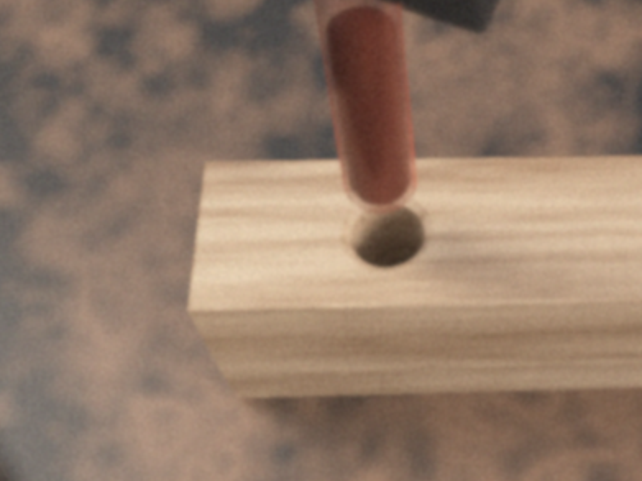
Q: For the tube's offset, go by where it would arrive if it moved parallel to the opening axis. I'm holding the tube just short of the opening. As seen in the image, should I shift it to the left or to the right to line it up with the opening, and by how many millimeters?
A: To the left, 0.7 mm
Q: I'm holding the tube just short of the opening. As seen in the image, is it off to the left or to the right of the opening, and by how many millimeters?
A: To the right, 0.7 mm
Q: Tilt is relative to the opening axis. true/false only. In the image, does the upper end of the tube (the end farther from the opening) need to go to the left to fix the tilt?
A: true
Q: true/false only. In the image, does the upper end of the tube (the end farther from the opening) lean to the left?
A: false
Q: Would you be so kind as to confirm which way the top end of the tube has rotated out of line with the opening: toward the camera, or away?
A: Away
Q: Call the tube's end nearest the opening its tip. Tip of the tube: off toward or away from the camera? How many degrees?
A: Toward, 5°
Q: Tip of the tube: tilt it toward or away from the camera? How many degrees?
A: Away, 5°
